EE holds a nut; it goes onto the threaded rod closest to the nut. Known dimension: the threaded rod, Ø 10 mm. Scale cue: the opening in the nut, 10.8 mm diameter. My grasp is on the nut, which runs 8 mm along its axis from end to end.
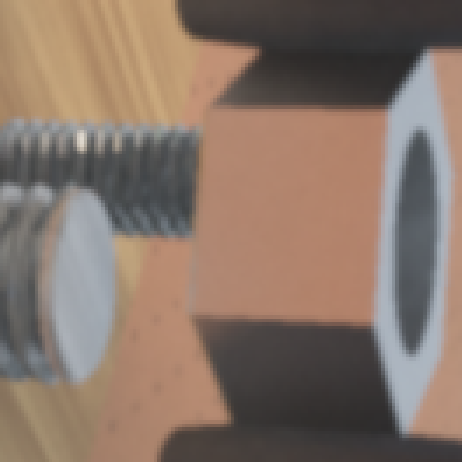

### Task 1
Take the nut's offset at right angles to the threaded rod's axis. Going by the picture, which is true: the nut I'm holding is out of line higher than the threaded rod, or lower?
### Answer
higher
